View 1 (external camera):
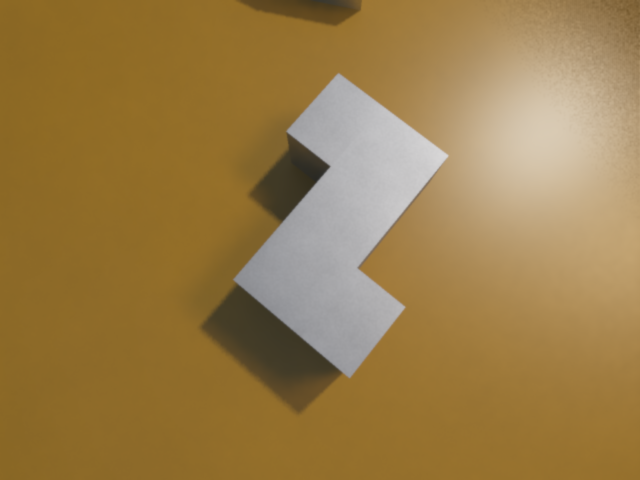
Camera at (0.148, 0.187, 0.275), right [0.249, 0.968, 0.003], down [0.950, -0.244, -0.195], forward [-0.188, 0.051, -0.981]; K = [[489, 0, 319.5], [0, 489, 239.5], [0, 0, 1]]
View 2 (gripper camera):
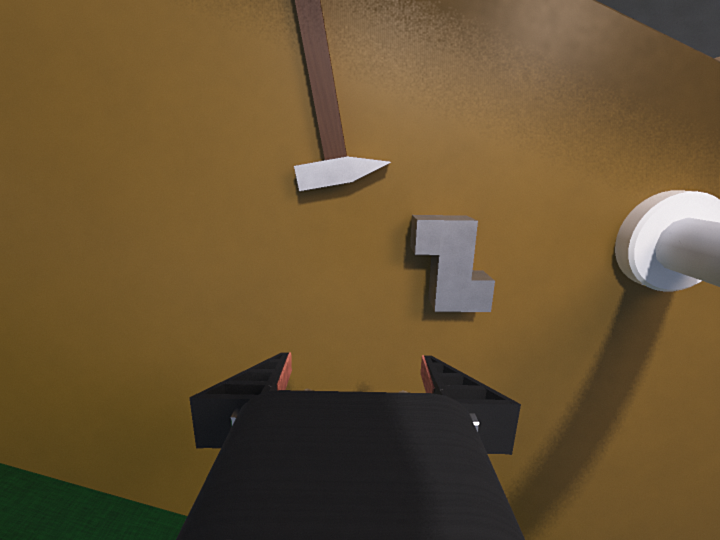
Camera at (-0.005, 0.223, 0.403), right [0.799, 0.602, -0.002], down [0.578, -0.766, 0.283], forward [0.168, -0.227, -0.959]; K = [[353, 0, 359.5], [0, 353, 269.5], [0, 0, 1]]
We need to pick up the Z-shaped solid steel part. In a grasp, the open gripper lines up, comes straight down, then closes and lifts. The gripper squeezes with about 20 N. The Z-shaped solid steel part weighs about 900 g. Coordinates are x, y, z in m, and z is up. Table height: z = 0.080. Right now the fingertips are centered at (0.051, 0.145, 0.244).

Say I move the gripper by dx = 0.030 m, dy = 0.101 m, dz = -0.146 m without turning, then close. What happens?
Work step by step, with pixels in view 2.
Open fingertips: (418, 206) and (495, 207)
Their height above the table: 0.018 m
Way in: clear.
Between the pads: nothing. They close 0.004 m to the side of it.
Answer: The fingers miss it, and close on air.

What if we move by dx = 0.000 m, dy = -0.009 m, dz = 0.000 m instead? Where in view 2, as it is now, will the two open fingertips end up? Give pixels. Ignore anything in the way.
(281, 374) and (409, 377)

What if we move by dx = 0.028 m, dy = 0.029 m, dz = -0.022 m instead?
(368, 331) and (484, 333)

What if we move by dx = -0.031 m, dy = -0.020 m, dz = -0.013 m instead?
(228, 345) and (349, 347)

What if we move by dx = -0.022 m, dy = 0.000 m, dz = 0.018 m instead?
(243, 356) and (389, 359)

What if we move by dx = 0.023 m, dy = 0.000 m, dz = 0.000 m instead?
(327, 384) and (454, 387)

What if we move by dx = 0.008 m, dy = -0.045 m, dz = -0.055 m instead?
(280, 371) and (376, 373)

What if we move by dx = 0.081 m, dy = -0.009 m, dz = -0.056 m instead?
(395, 389) and (488, 391)

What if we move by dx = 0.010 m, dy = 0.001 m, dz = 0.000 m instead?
(308, 370) and (437, 373)
